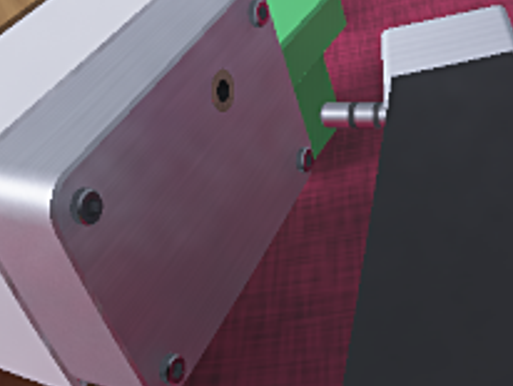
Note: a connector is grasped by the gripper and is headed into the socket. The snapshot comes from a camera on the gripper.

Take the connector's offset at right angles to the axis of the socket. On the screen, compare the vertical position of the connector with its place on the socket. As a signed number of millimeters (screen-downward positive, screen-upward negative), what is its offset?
+3 mm
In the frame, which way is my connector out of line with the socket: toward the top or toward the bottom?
bottom
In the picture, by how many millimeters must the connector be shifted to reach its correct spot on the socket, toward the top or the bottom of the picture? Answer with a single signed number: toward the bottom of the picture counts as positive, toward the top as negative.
-3 mm
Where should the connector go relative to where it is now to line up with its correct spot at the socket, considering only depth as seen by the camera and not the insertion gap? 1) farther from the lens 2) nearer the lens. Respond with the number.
1
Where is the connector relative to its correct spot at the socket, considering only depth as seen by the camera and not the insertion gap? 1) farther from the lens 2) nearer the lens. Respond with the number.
2
